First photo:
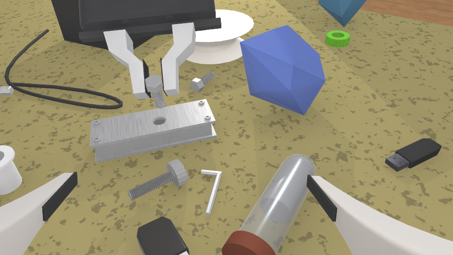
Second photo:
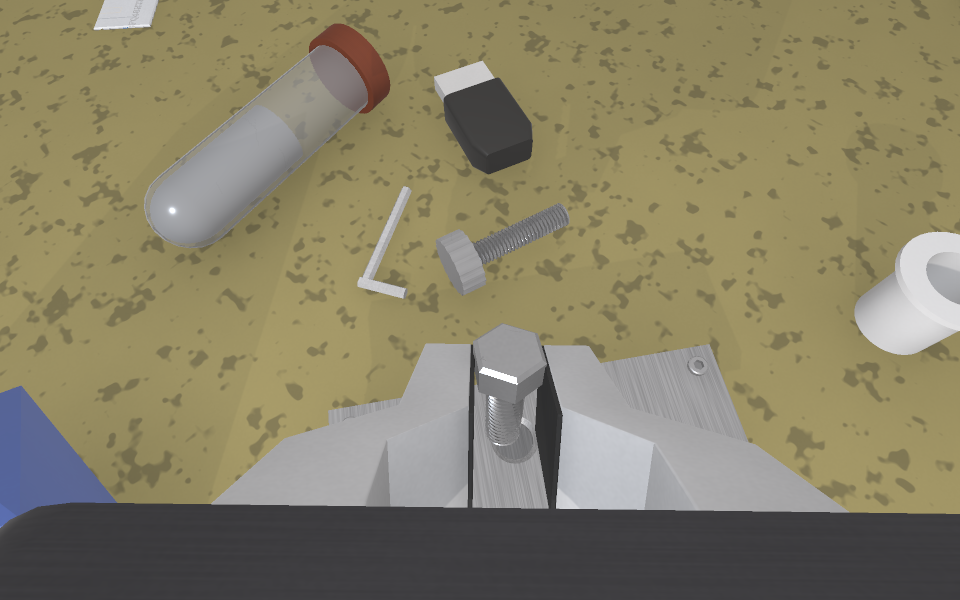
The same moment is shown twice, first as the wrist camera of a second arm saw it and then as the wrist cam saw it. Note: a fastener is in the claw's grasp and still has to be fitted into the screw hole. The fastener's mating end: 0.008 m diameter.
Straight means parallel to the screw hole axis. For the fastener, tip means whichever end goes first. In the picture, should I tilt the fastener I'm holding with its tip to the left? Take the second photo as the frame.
No
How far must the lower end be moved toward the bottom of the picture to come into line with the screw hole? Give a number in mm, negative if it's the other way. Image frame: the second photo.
-1.4
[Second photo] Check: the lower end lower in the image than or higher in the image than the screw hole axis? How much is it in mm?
1.4 mm lower
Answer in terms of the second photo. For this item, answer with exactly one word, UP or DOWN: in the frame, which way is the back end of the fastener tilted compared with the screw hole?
UP
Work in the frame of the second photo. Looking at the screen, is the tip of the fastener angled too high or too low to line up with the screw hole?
Too low
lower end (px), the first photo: (160, 105)
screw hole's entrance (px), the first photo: (159, 120)
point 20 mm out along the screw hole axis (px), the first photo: (155, 100)
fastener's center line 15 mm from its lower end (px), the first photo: (156, 92)
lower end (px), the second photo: (502, 430)
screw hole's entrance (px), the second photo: (514, 439)
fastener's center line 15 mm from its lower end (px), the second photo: (505, 393)
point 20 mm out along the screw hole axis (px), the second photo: (518, 418)
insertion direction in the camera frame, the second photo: [0.02, 0.46, 0.89]
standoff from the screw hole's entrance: 14.5 mm
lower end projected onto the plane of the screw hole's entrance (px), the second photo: (500, 445)
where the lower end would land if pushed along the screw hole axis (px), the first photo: (163, 119)
